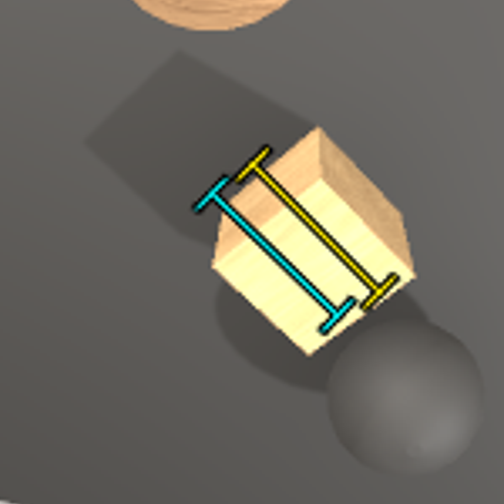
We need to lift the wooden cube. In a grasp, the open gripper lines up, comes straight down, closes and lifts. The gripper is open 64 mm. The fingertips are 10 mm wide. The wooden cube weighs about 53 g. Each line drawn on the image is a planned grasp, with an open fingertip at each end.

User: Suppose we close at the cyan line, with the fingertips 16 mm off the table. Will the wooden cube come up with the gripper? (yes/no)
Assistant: yes
